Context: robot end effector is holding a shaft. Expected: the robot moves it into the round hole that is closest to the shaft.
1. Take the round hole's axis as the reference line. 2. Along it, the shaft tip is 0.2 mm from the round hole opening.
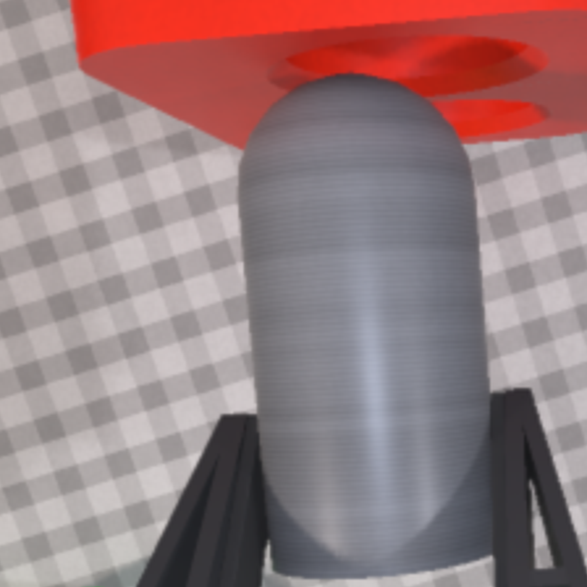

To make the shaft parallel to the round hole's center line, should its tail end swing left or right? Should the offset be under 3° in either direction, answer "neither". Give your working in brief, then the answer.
Tip at (348, 78)
50 mm back along its center line: (387, 543)
If it were straight, that would be at (396, 539)
The difference has a component of 8.9 px left
At about 9.12 px/mm, that's 8.9 / 9.12 = 1.0 mm
Its tail end leans asin(1.0 / 50) = 1° that way, so its tip points right
So: neither
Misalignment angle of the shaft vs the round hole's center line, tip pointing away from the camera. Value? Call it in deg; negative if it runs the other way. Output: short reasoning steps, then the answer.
Tip at (348, 78)
50 mm back along its center line: (387, 543)
If it were straight, that would be at (396, 539)
The difference has a component of 3.0 px closer to the camera
At about 1.76 px/mm, that's 3.0 / 1.76 = 1.7 mm
Its tail end leans asin(1.7 / 50) = 2° that way, so its tip points farther from the camera
So: +2
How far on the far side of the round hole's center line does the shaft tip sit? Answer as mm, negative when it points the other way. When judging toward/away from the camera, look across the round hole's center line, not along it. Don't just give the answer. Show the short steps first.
Tip at (348, 78), round hole at (409, 71)
Gap along the axis ≈ 0.2 mm
Pushed straight in, it lands at (348, 76)
Its miss has a component of 1.9 px farther from the camera
Scale that way ≈ 2.06 px/mm
Offset = 1.9 / 2.06 = 0.9 mm
So: +0.9
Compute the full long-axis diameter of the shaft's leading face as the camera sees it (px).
48 px
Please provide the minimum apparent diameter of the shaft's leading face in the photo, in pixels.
12 px
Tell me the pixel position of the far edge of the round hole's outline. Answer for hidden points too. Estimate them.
(409, 95)
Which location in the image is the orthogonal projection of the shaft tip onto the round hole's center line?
(410, 73)
